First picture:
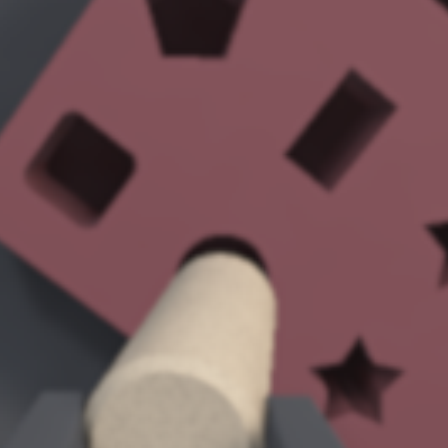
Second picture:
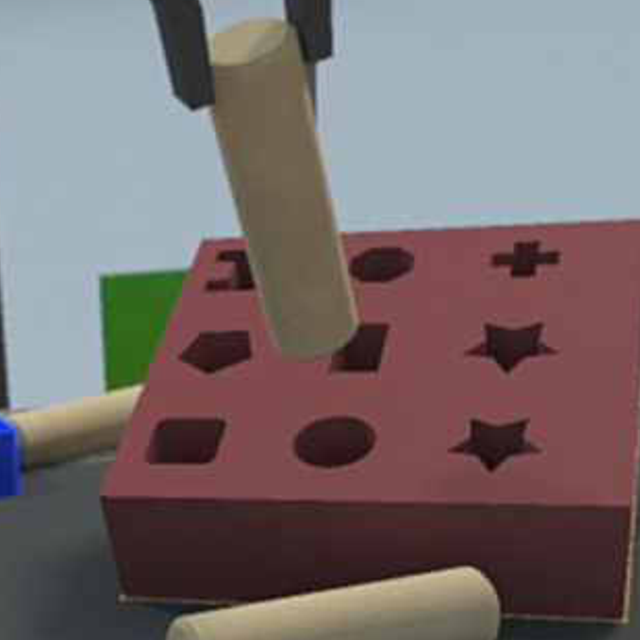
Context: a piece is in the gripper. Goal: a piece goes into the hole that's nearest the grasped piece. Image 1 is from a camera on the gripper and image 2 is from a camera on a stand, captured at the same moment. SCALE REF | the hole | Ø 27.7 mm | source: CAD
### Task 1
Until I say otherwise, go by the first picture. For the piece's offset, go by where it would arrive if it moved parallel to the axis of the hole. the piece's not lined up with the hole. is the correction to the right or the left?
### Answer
to the right
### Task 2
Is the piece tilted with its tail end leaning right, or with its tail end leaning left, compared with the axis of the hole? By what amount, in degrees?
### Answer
left, 7°
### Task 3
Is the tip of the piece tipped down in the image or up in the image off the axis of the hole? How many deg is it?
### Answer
0°
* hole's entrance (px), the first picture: (222, 281)
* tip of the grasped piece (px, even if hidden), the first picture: (220, 308)
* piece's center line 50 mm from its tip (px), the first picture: (201, 361)
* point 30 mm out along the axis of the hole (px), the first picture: (227, 302)
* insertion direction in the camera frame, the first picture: [0.00, -0.29, 0.96]
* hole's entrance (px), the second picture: (334, 441)
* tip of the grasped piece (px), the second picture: (315, 336)
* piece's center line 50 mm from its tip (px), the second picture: (282, 199)
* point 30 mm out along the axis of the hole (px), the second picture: (327, 367)
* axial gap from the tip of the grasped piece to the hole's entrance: 42.5 mm
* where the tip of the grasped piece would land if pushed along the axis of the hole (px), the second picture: (326, 443)
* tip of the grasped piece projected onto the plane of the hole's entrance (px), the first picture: (214, 278)
